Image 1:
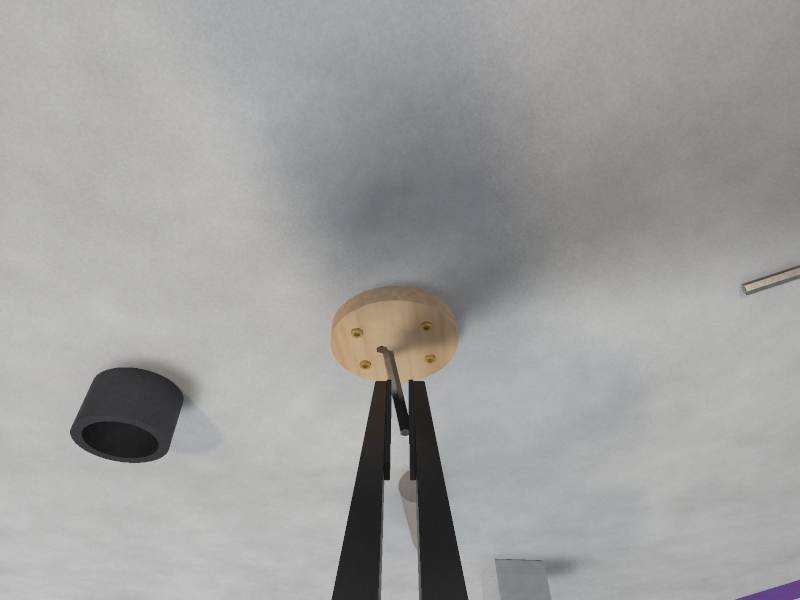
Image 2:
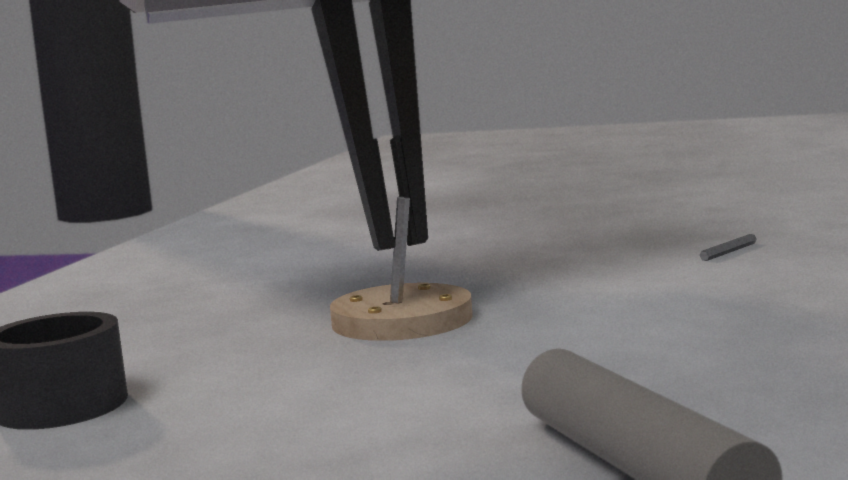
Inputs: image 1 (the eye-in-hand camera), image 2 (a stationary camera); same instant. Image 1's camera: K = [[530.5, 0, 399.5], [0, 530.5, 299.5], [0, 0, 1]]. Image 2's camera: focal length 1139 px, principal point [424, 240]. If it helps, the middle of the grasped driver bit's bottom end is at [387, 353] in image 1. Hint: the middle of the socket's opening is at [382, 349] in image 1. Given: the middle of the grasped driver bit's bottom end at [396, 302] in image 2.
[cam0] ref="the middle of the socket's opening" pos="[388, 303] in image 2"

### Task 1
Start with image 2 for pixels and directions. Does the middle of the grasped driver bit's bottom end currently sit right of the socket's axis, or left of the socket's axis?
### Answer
Right

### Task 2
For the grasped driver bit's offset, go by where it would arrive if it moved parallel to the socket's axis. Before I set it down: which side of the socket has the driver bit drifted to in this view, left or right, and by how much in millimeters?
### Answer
Right, 2.4 millimeters

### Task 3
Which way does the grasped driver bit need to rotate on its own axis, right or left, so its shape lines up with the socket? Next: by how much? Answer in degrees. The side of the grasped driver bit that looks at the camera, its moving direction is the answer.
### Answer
Can't tell exactly from this view: probably between 15.0° left and 16.0° right. I'd look again from closer, or from another side.

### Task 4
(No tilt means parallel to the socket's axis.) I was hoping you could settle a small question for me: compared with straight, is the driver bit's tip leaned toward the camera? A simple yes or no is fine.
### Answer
Yes

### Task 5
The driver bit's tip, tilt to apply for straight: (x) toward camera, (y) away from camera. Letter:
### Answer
y

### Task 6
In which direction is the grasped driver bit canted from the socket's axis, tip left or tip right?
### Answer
Left

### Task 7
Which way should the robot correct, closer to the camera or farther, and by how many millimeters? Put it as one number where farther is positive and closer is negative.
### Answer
+1.2 mm

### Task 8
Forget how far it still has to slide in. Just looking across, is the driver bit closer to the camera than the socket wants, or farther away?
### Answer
closer

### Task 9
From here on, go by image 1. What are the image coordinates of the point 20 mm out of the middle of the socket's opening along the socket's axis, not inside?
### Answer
[382, 396]

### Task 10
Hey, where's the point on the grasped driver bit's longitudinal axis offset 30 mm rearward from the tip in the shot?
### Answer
[404, 423]

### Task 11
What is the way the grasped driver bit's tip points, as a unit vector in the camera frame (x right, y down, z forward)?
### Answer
[-0.19, -0.68, 0.71]

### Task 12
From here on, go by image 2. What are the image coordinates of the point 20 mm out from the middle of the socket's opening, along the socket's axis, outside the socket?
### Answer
[383, 241]

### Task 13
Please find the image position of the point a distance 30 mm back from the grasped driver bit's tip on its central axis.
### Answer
[402, 208]

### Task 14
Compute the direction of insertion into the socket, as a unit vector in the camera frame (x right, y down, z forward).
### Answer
[0.08, 0.98, 0.19]

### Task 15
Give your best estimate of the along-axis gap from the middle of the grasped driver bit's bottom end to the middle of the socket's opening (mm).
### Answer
0.4 mm

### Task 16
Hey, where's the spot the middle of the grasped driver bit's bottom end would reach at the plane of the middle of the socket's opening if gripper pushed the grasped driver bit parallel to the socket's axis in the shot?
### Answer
[396, 303]

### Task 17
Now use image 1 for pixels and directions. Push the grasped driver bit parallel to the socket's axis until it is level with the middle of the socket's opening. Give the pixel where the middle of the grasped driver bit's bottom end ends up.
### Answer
[387, 352]

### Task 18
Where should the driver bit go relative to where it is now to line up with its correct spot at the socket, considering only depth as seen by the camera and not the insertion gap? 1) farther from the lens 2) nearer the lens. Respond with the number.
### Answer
2

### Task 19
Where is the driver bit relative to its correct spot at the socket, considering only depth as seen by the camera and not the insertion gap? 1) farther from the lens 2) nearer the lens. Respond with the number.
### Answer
1
